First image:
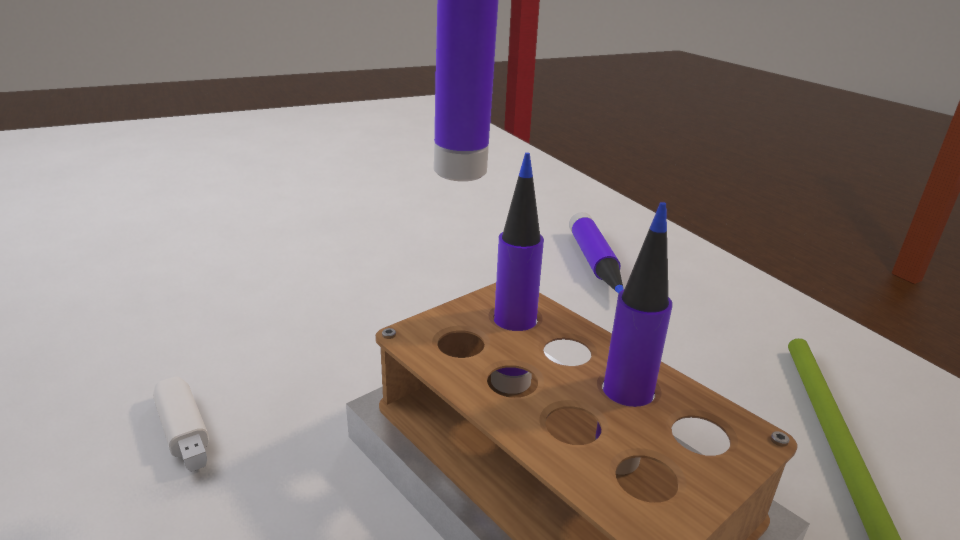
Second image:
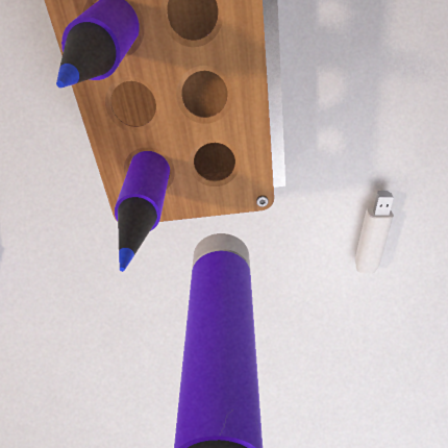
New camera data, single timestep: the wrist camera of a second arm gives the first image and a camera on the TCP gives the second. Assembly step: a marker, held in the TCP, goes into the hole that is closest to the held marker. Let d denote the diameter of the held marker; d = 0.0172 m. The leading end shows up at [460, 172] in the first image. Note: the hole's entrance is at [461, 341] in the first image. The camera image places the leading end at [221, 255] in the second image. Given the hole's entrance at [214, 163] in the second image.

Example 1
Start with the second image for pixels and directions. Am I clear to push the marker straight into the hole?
No. Tilt the marker's tail end 2° to the far side, pivoting on its leading end. Move the marker 3.2 mm left and 2.2 mm to the far side. Then slide it straight in.
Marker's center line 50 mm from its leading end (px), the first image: [467, 6]
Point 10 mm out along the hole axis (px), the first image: [461, 319]
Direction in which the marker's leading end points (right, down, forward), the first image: [-0.06, 0.86, 0.50]
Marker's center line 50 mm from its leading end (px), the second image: [219, 383]
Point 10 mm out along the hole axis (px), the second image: [214, 174]
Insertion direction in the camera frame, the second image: [0.02, -0.63, 0.77]
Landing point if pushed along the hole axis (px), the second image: [222, 159]
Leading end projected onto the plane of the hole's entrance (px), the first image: [456, 347]
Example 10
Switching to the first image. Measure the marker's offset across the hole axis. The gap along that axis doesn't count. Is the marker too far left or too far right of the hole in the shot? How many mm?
Left, 1.6 mm
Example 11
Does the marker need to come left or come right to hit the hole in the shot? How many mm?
Right, 1.6 mm
